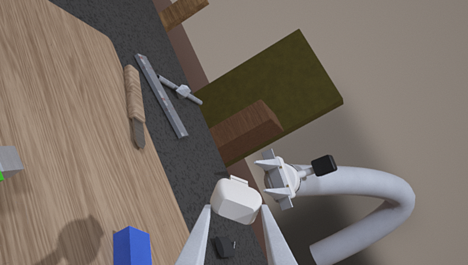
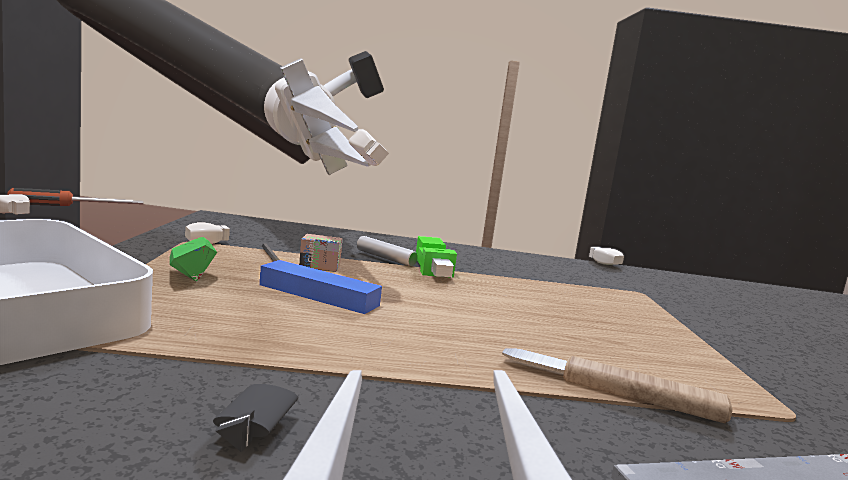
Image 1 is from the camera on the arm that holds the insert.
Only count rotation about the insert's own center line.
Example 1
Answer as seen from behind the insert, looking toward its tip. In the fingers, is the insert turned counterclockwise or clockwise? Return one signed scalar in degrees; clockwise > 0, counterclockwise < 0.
+22
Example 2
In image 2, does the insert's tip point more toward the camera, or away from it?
toward
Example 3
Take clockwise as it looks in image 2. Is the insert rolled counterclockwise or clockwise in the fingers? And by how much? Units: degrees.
22 degrees counterclockwise
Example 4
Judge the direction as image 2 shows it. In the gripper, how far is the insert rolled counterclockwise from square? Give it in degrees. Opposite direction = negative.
+22
